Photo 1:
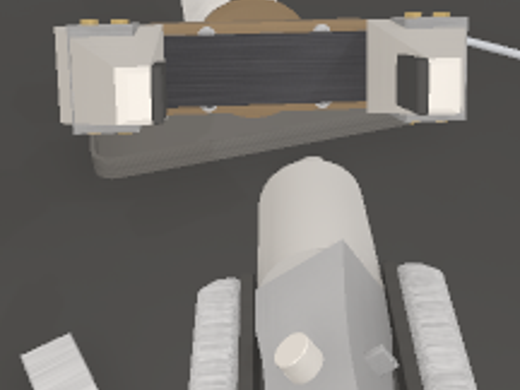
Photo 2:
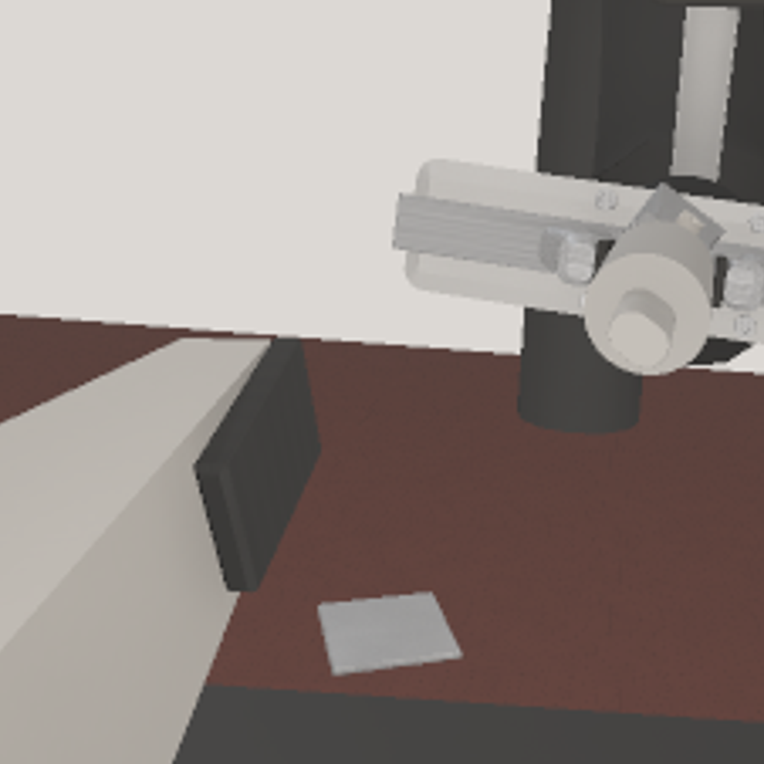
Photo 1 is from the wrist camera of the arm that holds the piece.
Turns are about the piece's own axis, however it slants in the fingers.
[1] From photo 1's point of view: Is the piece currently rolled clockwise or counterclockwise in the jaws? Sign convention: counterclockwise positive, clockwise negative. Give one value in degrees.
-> 29.5

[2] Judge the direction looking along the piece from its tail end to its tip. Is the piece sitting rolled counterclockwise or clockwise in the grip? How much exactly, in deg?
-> Counterclockwise, 29.5 degrees

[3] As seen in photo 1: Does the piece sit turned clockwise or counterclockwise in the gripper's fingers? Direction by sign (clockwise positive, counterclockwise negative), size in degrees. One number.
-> -29.5

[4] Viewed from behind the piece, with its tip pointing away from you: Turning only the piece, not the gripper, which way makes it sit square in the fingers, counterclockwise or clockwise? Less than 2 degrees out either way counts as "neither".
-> Clockwise

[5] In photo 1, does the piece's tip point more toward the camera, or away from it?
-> Away
